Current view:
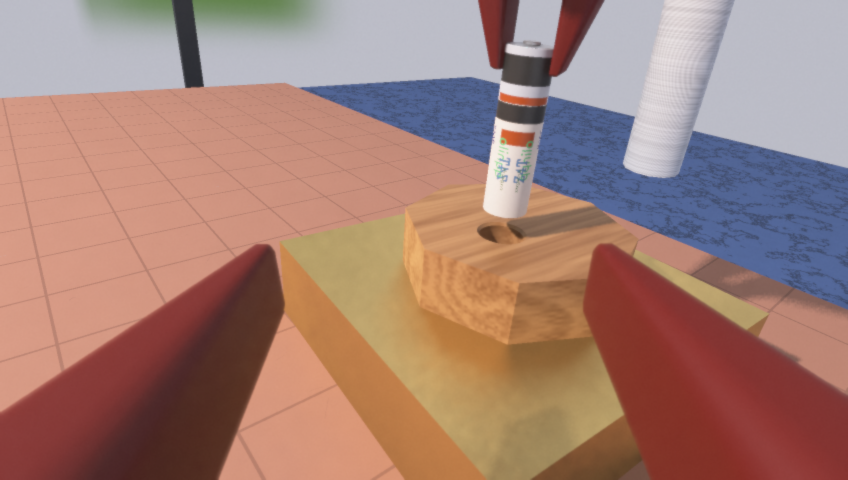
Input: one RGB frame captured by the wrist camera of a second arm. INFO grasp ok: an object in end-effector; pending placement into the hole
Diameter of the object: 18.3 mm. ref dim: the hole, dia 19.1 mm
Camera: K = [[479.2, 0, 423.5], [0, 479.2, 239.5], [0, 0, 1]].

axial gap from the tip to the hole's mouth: 10.8 mm
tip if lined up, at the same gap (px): [505, 209]
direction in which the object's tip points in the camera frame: [-0.07, 0.88, 0.47]

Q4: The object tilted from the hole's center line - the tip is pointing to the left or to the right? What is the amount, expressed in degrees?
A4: 0 deg
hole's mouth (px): [501, 232]

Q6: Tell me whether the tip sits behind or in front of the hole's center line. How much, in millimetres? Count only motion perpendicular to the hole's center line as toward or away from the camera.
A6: 0.1 mm behind
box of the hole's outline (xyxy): [479, 223, 523, 242]
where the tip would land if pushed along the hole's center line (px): [500, 232]
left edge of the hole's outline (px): [479, 229]

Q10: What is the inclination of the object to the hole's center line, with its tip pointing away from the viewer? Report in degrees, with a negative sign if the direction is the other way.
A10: 0
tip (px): [504, 209]
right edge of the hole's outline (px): [523, 236]
